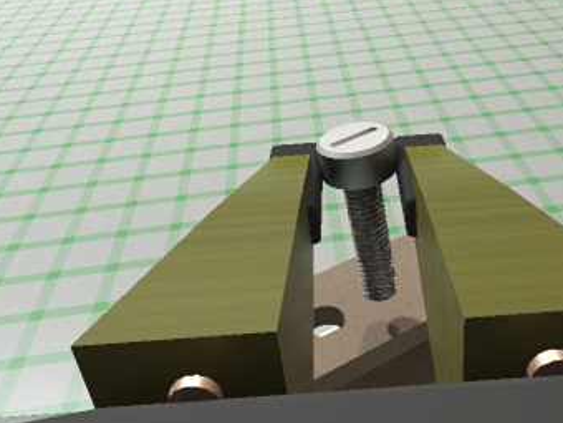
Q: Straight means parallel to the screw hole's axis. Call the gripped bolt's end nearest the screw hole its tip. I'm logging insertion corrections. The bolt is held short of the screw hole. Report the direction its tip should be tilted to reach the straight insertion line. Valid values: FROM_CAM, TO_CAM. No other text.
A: FROM_CAM
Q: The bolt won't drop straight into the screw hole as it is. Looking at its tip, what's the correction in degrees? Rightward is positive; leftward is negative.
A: -5°
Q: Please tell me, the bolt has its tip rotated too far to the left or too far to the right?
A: Too far to the right.
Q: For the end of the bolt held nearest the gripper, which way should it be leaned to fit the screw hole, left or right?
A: right
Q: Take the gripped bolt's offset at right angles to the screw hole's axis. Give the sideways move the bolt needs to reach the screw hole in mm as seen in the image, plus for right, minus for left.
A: -13.0 mm
